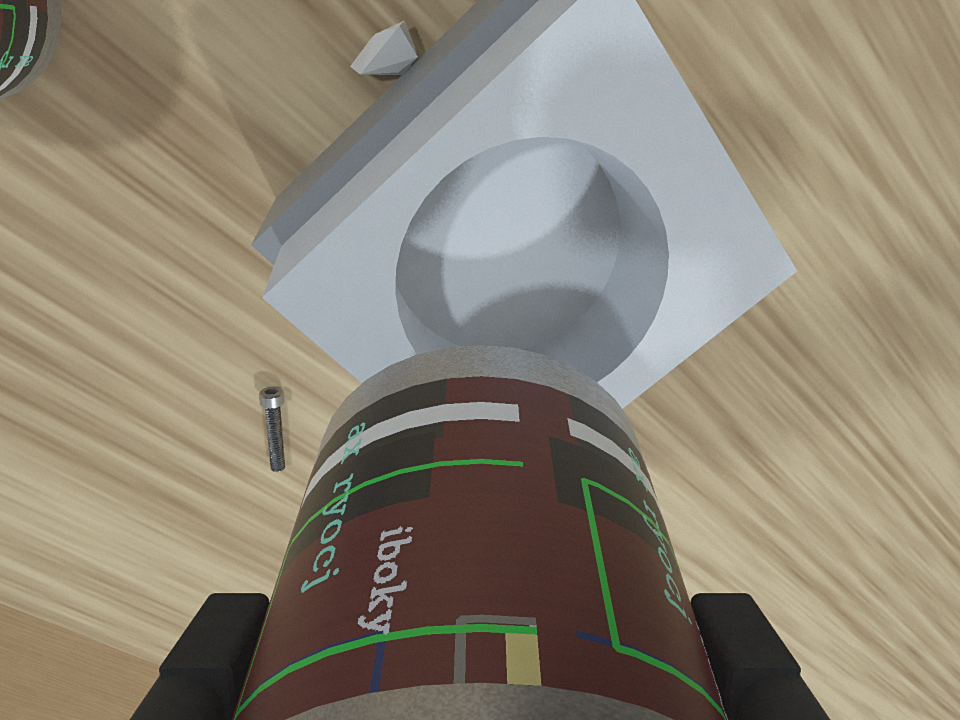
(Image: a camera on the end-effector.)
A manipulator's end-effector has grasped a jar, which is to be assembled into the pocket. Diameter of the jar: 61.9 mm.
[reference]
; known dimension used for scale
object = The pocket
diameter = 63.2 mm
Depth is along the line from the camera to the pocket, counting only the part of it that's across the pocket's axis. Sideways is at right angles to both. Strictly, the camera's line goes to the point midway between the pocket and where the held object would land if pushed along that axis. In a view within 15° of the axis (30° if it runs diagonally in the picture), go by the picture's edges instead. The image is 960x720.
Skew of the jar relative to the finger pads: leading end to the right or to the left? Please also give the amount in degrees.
0.0 degrees
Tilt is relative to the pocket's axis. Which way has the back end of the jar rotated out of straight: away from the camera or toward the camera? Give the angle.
Away from the camera, 2.4°
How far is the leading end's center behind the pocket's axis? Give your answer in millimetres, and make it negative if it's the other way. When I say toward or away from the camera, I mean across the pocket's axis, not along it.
+18
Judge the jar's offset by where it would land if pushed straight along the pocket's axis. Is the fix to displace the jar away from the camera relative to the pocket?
No
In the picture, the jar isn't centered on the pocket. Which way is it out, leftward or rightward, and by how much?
Leftward, 27 mm
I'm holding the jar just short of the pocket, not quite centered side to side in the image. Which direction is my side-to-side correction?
Rightward.
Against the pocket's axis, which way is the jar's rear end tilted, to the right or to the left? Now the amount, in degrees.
11.7 degrees left
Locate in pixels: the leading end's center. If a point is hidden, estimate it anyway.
[479, 473]
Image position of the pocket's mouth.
[536, 284]
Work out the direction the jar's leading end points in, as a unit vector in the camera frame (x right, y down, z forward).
[0.00, -0.55, 0.84]
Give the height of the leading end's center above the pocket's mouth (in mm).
32
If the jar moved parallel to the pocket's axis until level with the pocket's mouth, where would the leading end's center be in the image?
[457, 394]
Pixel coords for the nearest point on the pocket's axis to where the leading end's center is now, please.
[579, 342]
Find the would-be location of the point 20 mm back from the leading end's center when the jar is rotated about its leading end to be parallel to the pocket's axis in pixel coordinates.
[500, 544]
